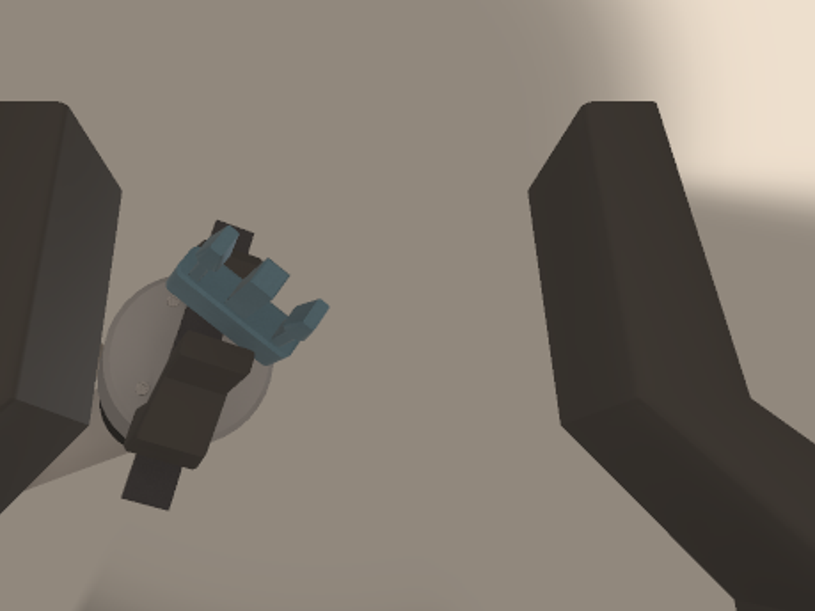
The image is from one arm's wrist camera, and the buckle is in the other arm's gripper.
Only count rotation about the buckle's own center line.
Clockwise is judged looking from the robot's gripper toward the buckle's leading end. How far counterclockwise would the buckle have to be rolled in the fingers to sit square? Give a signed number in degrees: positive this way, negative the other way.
-20
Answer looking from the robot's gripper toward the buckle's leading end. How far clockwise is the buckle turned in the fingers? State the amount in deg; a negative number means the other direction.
-20
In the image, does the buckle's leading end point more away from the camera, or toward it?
Toward
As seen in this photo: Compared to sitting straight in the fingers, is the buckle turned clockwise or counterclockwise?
Clockwise
